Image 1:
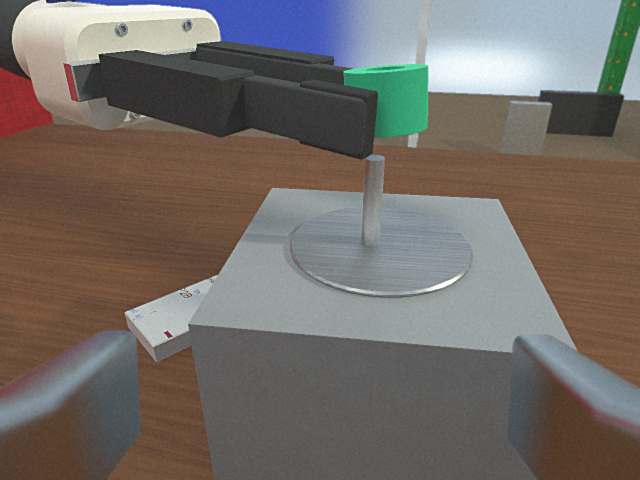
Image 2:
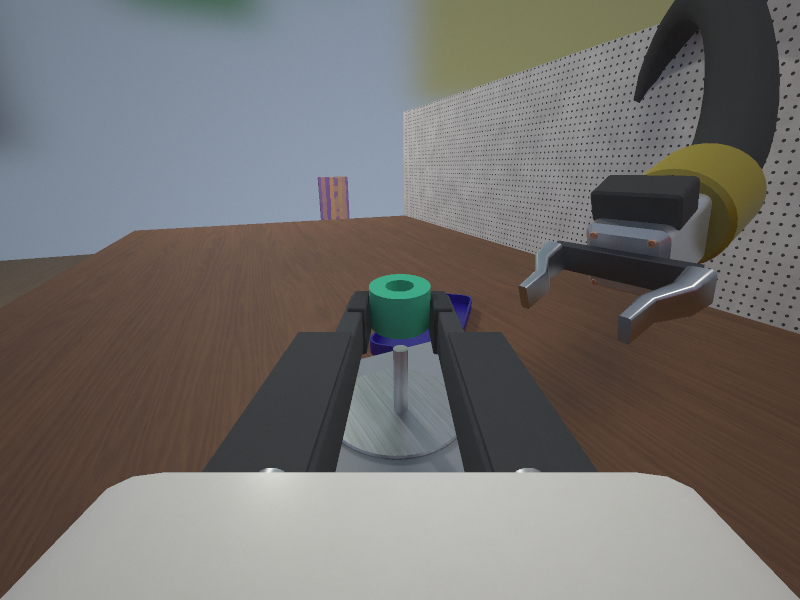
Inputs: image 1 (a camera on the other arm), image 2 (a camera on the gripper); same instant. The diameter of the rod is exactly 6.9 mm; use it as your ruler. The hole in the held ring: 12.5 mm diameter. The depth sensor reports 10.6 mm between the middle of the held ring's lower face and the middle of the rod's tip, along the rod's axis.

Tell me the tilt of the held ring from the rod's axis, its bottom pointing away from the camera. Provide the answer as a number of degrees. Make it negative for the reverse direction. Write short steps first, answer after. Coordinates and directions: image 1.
Bottom at (386, 128)
10 mm back along its center line: (386, 98)
If it were straight, that would be at (388, 98)
The difference has a component of 0.3 px away from the camera
At about 0.6 px/mm, that's 0.3 / 0.6 = 0.5 mm
Its tail end leans asin(0.5 / 10) = 3° that way, so its bottom points towards the camera
Final answer: -3
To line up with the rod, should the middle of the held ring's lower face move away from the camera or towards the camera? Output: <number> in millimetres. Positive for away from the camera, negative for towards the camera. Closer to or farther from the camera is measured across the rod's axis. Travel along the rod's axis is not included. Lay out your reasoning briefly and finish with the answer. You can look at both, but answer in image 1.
Image 1: bottom at (386, 128), rod at (374, 157)
Image 2: bottom at (400, 323), rod at (400, 348)
Let g be the gap along the axis, d the offset away from image 1's camera, and s the offset to the right in image 1
s ≈ 3.3 mm
In image 1 it looks 9.6 mm out along the axis: 0.95 g + 0.3 d = 9.6
In image 2 it looks -0.2 mm across the axis (right is positive): -0.88 d - 0.47 s = -0.2
Solving: g = 10.6 mm, d = -1.5 mm
Final answer: 1.5
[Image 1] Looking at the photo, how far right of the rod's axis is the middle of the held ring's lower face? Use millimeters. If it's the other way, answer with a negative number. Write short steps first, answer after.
Bottom at (386, 128), rod at (374, 157)
Gap along the axis ≈ 10.6 mm
Pushed straight on, it lands at (384, 159)
Its miss has a component of 9.7 px right
Scale that way ≈ 2.9 px/mm
Offset = 9.7 / 2.9 = 3.3 mm
Final answer: 3.3
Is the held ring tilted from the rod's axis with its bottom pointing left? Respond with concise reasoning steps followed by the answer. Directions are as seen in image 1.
Bottom at (386, 128)
10 mm back along its center line: (386, 98)
If it were straight, that would be at (388, 98)
The difference has a component of 2.7 px left
At about 3.1 px/mm, that's 2.7 / 3.1 = 0.9 mm
Its tail end leans asin(0.9 / 10) = 5° that way, so its bottom points right
Final answer: no
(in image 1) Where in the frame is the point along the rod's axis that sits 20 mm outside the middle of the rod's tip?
(378, 99)
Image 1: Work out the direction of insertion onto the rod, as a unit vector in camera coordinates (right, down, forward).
[0.00, 0.88, 0.47]
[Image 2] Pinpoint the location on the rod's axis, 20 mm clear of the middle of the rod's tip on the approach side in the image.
(400, 307)
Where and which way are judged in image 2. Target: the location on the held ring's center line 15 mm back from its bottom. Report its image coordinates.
(399, 294)
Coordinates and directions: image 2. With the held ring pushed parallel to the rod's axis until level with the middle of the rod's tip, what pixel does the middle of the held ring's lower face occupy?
(400, 344)
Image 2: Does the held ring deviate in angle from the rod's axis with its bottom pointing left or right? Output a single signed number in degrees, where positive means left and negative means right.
-1
